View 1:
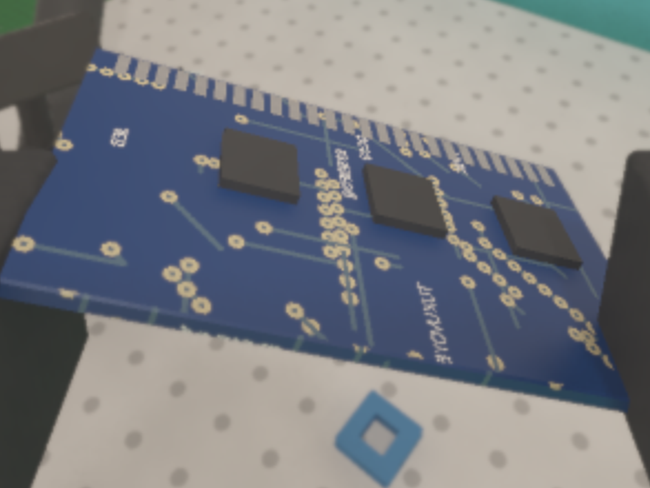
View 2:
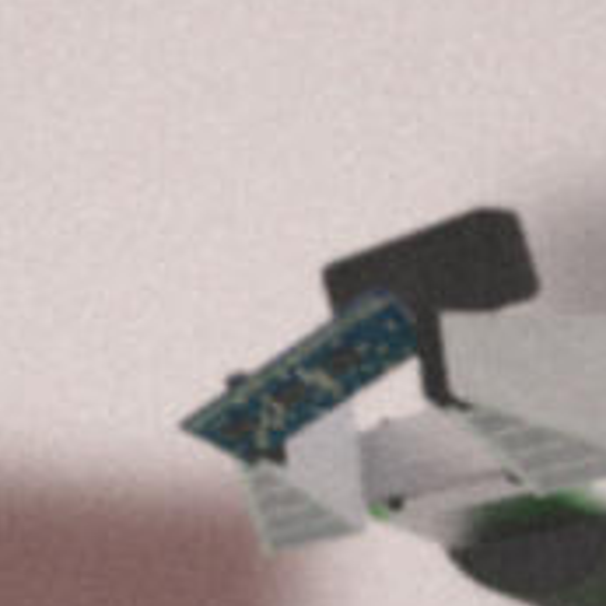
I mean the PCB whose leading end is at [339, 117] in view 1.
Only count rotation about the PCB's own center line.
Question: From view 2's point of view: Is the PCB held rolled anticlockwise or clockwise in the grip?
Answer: Anticlockwise
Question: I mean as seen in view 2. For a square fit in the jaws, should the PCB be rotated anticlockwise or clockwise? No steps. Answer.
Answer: Clockwise
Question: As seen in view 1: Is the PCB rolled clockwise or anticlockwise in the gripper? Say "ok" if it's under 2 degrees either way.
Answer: Clockwise
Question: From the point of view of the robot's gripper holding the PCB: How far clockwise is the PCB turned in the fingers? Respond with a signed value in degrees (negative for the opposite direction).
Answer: +21
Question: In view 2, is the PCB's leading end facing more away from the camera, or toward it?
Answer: Toward
